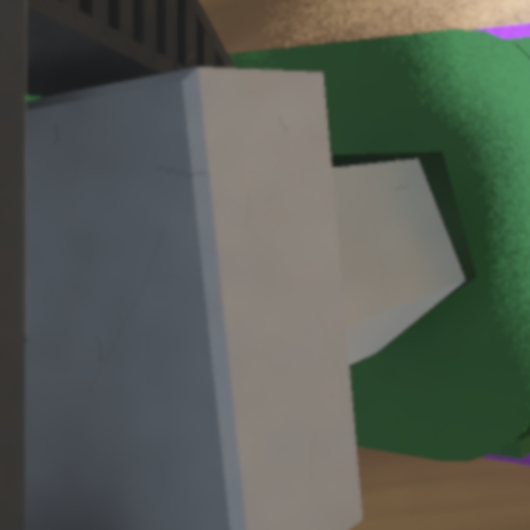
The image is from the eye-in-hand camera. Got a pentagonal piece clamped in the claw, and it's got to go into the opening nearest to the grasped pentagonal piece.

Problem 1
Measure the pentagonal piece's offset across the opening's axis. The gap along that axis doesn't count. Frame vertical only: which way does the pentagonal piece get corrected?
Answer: Toward the top
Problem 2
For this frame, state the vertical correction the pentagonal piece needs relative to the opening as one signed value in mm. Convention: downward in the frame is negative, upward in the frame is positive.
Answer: +1.4 mm
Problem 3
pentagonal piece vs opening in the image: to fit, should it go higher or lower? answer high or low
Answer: high
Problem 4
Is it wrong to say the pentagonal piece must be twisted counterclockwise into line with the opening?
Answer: Yes
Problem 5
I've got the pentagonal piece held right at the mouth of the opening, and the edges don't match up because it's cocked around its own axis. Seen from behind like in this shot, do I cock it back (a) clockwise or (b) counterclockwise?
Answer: a
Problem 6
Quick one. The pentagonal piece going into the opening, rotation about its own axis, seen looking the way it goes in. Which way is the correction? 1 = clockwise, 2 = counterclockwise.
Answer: 1
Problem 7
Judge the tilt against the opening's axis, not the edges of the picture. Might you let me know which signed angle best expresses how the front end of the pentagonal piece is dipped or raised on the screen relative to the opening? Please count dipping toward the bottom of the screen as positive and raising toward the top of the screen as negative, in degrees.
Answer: -5°
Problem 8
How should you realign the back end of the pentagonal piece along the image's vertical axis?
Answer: Tilt it up
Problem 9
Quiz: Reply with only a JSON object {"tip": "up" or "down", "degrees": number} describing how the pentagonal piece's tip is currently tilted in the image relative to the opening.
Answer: {"tip": "up", "degrees": 5}
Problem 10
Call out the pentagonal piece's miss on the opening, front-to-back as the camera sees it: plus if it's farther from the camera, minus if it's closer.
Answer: -0.9 mm
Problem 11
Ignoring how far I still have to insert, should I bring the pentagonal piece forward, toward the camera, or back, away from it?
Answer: I should bring it back.
